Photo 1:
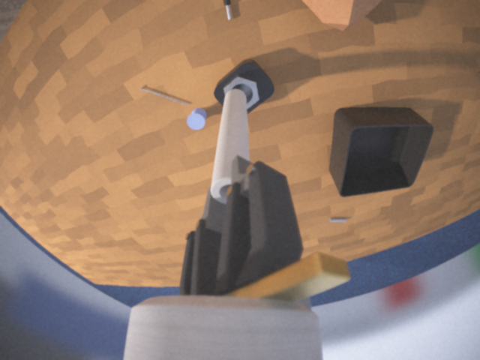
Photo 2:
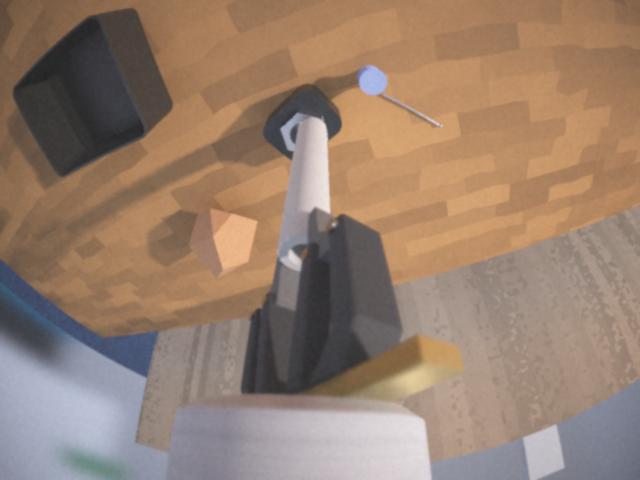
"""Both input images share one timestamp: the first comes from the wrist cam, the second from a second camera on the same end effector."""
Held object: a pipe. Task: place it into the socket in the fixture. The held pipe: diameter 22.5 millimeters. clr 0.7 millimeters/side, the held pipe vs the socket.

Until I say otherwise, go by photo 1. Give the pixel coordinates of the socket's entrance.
(241, 94)

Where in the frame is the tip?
(235, 98)

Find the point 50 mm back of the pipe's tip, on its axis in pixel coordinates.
(234, 120)

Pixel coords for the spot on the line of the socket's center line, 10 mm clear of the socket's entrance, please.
(241, 97)

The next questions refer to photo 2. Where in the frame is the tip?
(312, 130)

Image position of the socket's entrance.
(304, 135)

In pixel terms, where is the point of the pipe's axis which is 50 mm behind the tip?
(310, 159)

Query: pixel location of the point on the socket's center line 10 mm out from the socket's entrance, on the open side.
(304, 140)

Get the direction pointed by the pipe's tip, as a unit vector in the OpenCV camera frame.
[0.00, -0.70, 0.71]

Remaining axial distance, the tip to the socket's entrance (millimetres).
2 mm

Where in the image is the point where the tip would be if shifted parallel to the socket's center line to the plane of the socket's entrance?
(312, 129)

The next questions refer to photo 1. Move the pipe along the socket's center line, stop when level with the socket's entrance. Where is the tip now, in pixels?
(235, 98)

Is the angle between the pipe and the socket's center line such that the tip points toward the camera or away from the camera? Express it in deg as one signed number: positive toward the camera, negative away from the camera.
+2

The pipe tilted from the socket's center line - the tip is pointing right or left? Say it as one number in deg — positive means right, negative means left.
-1

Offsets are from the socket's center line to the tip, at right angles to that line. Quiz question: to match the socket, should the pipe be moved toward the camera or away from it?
Toward it

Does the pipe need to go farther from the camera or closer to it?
Closer to the camera, by 5 mm.

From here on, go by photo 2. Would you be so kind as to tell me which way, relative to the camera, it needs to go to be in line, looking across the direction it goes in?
Away from the camera
